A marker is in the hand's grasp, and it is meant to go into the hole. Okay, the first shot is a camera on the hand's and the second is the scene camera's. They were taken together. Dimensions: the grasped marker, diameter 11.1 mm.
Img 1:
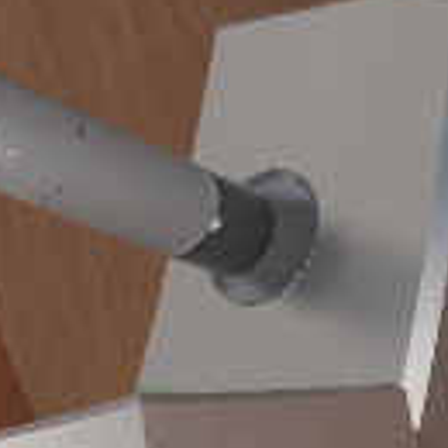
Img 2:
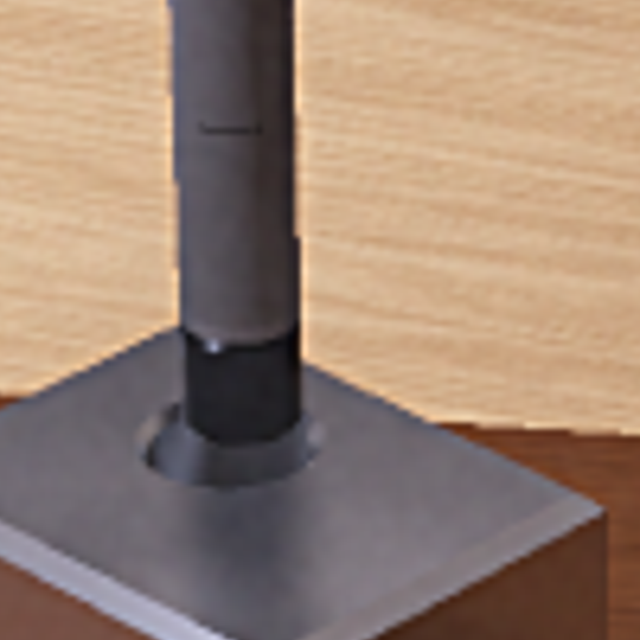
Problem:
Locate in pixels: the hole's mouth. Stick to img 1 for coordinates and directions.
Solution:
(262, 236)
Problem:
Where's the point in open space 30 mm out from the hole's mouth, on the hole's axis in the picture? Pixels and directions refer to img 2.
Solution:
(219, 155)
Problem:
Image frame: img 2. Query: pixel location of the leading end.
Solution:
(243, 421)
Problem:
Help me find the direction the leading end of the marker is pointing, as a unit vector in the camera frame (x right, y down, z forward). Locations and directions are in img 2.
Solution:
[-0.05, 0.87, 0.50]
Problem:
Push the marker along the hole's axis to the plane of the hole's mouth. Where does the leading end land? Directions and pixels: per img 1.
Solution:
(249, 238)
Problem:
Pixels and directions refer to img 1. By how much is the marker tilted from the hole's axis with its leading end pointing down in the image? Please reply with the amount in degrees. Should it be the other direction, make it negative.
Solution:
0
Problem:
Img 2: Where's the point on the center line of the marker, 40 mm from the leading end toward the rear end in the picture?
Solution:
(231, 35)
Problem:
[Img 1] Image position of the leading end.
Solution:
(244, 235)
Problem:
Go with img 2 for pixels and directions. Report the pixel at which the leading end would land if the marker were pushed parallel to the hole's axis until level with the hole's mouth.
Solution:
(244, 432)
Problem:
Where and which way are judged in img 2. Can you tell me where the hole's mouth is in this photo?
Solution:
(229, 440)
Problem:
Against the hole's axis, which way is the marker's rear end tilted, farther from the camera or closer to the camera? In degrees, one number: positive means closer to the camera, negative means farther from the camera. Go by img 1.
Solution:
0
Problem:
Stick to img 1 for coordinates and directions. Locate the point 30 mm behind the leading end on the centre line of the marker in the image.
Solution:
(66, 162)
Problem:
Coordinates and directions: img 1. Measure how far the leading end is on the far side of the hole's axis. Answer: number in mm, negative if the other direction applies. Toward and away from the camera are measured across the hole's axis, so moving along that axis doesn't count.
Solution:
1.8
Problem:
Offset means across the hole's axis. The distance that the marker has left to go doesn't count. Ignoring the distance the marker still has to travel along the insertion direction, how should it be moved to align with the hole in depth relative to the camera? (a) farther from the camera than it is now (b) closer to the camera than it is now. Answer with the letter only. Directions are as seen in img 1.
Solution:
b
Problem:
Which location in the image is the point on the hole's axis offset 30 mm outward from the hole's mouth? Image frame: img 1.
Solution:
(88, 162)
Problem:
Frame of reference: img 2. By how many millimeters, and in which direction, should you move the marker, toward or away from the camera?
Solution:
1.4 mm toward the camera
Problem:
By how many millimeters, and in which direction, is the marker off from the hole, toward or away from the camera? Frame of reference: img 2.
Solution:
1.4 mm away from the camera
